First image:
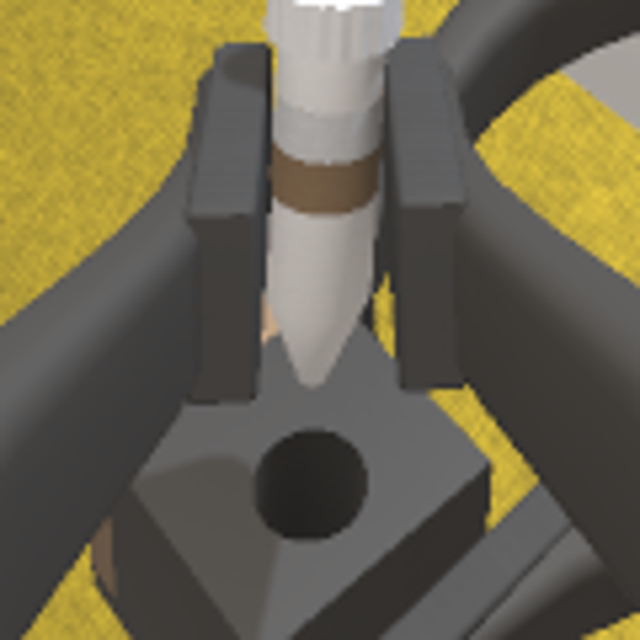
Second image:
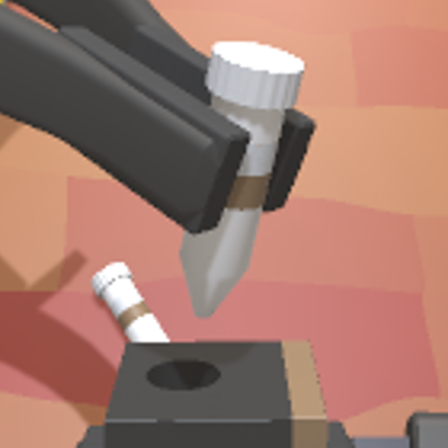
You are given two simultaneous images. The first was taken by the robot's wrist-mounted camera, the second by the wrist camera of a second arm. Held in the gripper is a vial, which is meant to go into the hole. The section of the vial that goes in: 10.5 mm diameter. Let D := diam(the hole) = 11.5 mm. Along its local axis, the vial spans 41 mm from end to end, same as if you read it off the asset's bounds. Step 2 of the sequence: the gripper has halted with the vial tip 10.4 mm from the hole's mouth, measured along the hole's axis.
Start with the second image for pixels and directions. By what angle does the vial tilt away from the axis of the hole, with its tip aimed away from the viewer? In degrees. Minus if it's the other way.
12

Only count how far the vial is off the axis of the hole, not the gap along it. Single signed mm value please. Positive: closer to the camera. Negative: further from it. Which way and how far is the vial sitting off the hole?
2

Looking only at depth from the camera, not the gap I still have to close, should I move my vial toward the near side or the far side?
Toward the far side.

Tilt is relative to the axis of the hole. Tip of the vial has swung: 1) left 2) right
1

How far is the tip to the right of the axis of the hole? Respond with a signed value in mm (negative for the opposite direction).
3
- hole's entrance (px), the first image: [310, 484]
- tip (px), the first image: [312, 376]
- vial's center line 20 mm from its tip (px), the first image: [323, 186]
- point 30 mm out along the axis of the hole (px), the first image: [311, 259]
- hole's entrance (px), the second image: [183, 374]
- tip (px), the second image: [202, 314]
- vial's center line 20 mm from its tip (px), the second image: [228, 194]
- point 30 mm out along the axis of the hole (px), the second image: [187, 182]
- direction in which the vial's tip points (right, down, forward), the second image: [-0.22, 0.94, 0.26]
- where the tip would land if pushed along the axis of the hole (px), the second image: [200, 380]
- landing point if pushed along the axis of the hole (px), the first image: [311, 450]
